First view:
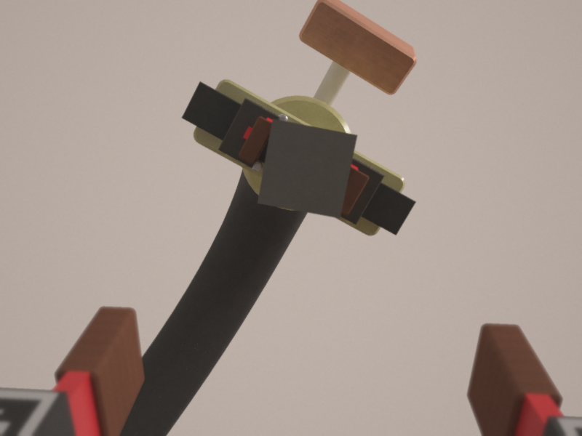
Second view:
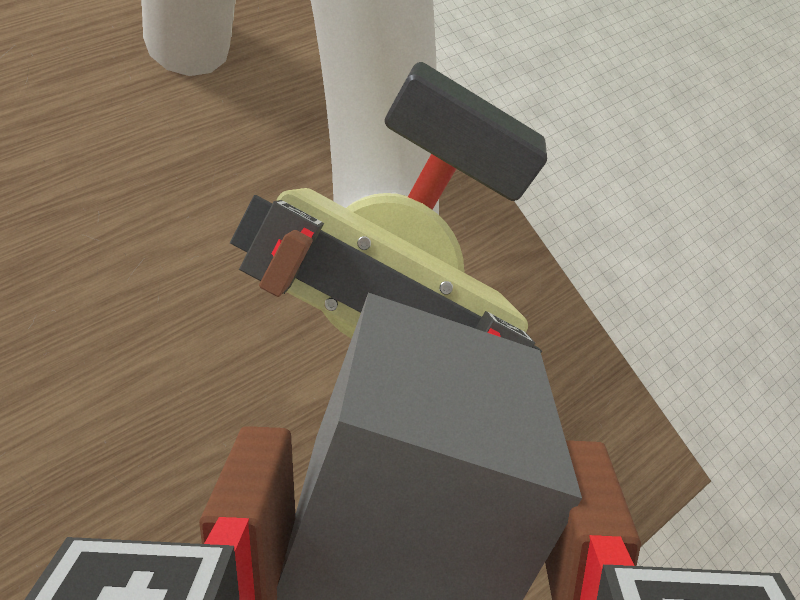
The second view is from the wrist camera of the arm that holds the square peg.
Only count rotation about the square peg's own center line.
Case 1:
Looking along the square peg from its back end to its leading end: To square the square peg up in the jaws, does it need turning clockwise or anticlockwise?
anticlockwise

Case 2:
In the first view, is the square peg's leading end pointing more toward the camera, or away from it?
toward

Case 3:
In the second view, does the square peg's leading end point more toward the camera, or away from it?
away
